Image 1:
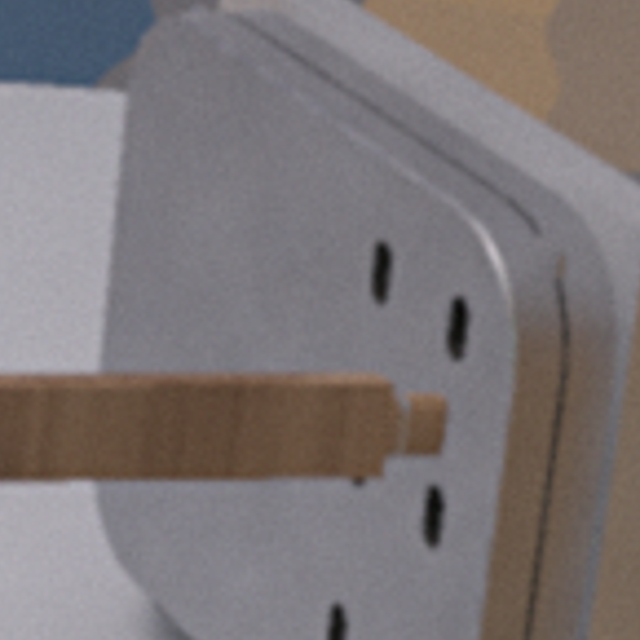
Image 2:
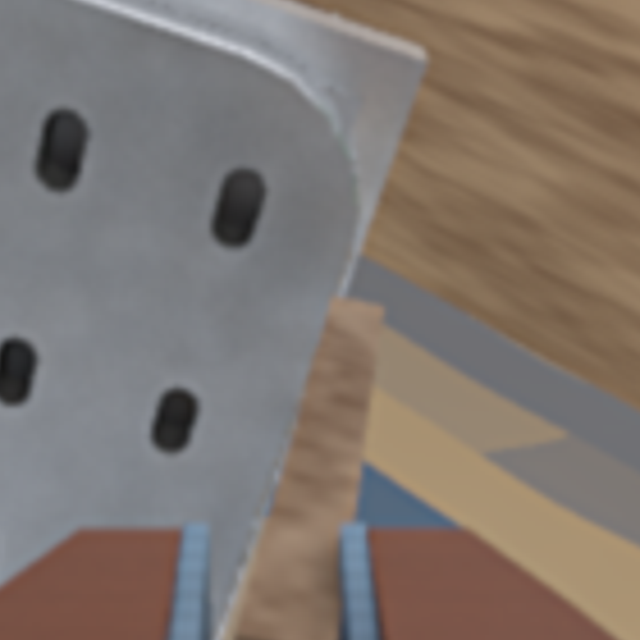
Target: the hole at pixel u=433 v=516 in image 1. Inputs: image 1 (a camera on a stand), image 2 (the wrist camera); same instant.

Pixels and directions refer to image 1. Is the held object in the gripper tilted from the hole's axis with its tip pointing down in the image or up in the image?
down

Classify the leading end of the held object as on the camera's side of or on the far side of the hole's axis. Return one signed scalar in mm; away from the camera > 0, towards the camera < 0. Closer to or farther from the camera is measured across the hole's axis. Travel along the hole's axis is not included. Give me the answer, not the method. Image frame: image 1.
-20.8

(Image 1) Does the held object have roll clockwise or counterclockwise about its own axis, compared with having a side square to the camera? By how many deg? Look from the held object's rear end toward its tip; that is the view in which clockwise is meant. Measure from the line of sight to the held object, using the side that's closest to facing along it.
Can't tell exactly from this view: somewhere between 40° clockwise and 8° clockwise. A closer look or another angle would help.

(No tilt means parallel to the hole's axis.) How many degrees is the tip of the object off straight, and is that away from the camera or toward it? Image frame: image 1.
3°, toward the camera

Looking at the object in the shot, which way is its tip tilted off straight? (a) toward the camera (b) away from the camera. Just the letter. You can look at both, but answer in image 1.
a

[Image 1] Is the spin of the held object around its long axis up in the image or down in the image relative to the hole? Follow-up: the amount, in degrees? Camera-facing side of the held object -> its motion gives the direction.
up, 7°

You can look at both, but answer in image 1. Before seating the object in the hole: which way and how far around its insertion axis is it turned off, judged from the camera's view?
counterclockwise 7°
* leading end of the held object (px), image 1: [439, 425]
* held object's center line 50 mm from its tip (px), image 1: [31, 427]
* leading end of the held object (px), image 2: [350, 336]
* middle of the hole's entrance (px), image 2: [174, 421]
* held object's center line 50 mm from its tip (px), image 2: [300, 567]
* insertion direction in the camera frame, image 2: [0.04, -0.54, 0.84]
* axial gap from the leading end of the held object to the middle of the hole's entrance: 9.8 mm
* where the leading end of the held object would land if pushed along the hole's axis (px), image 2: [349, 300]
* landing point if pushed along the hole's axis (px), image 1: [512, 416]

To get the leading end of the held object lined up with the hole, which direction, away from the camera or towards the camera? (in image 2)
away

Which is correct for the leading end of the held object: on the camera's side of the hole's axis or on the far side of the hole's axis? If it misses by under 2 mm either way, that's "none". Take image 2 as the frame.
camera's side

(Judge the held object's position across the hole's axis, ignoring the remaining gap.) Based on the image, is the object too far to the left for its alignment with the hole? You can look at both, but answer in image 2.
No

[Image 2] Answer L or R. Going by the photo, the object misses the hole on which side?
R
